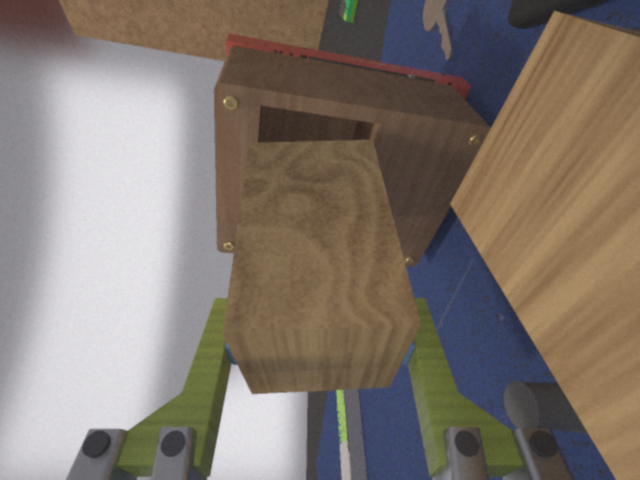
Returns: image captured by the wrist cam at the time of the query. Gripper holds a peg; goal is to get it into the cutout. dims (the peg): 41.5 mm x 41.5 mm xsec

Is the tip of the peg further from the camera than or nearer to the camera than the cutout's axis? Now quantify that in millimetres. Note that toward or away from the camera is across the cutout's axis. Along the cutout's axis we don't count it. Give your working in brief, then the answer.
Leading end at (312, 188), cutout at (312, 167)
Gap along the axis ≈ 5.0 mm
Pushed straight in, it lands at (311, 180)
Its miss has a component of 13.1 px further from the camera
Scale that way ≈ 2.2 px/mm
Offset = 13.1 / 2.2 = 6.0 mm
Final answer: further, 6.0 mm
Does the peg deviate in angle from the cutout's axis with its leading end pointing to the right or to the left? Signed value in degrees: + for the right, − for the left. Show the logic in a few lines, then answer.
Leading end at (312, 188)
50 mm back along its center line: (318, 303)
If it were straight, that would be at (322, 294)
The difference has a component of 4.9 px to the left
At about 3.53 px/mm, that's 4.9 / 3.53 = 1.4 mm
Its tail end leans asin(1.4 / 50) = 2° that way, so its leading end points to the right
Final answer: 2
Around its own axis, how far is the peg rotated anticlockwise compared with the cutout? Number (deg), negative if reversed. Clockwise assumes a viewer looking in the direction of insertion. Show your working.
Across its leading end, its midline runs from (257, 189) to (366, 186)
Matched to the cutout, that would run from (257, 181) to (364, 194)
So it's rolled about 11° anticlockwise
Final answer: 11
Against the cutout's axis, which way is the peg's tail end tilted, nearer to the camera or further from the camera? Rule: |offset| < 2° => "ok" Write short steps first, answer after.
If it were straight, the peg would be seen about 36° from end-on
It's seen about 41° from end-on
Its tail end leans 41 - 36 = 5° further from the camera, so its leading end points nearer to the camera
Final answer: further
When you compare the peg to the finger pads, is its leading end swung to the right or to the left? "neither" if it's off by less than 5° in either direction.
neither
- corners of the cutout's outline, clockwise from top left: (260, 105), (381, 124), (351, 214), (253, 204)
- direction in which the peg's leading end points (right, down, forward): [-0.05, -0.76, 0.64]
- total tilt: 6°
